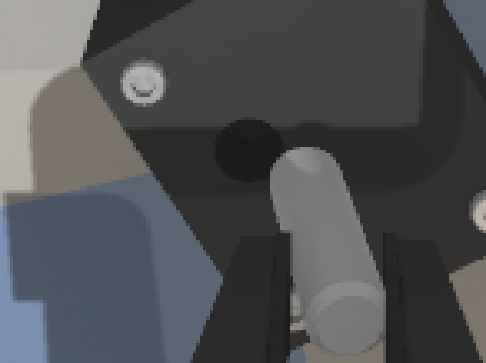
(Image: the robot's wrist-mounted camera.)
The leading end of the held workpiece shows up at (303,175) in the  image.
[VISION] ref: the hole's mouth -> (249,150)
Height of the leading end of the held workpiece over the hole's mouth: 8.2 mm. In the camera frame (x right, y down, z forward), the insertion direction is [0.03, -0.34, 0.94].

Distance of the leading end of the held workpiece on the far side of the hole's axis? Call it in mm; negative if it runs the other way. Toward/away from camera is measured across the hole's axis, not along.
-1
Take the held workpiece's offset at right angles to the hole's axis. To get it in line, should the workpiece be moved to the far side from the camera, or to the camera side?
To the far side from the camera, 1 mm.
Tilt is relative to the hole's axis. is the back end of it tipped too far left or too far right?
right
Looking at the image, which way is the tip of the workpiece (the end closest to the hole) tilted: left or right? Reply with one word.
left
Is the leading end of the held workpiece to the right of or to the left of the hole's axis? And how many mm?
Right, 6 mm
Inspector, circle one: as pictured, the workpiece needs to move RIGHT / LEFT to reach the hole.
Left
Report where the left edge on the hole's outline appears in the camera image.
(213,151)
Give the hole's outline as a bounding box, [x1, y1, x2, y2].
[214, 118, 284, 182]
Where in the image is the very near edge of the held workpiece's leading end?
(303,151)
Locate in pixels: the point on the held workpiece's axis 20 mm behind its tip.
(331,266)
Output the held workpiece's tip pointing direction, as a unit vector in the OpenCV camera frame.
[-0.08, -0.34, 0.94]
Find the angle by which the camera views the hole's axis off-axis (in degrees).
26°
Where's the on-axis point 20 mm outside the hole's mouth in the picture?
(247,233)
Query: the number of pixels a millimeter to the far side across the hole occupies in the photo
7.6
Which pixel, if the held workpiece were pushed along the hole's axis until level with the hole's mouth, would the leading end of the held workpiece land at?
(301,144)
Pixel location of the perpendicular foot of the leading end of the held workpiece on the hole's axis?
(248,182)
